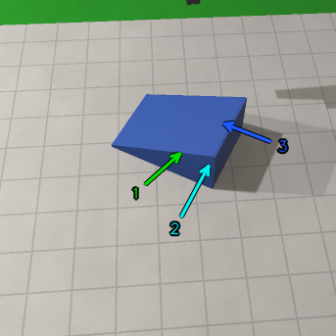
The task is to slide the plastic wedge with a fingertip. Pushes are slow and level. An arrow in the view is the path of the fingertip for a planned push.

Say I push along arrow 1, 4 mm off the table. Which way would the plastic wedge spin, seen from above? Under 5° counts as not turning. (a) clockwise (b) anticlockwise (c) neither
c
